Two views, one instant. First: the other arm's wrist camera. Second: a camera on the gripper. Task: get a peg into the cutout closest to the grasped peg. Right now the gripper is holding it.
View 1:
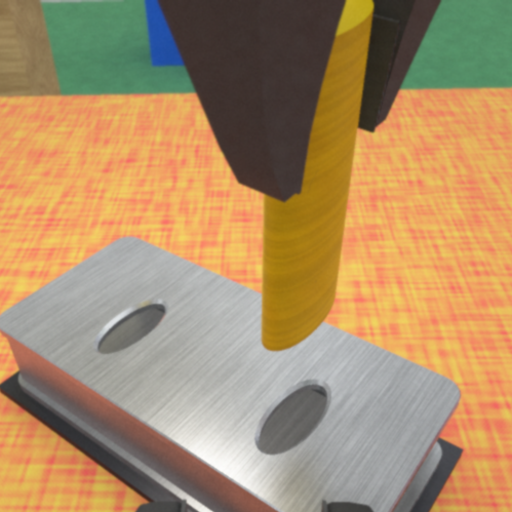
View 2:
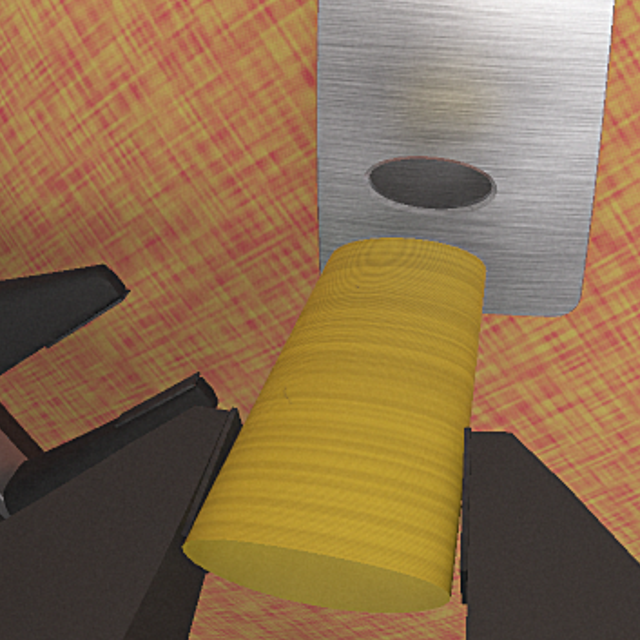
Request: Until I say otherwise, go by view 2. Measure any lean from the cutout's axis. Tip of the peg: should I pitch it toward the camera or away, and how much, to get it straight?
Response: Away, 2°
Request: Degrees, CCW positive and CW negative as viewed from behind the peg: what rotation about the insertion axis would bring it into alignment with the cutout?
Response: -3°
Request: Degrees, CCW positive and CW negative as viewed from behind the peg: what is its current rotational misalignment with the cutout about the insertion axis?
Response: 3°
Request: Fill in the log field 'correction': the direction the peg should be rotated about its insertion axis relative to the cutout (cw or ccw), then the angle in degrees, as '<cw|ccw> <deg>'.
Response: cw 3
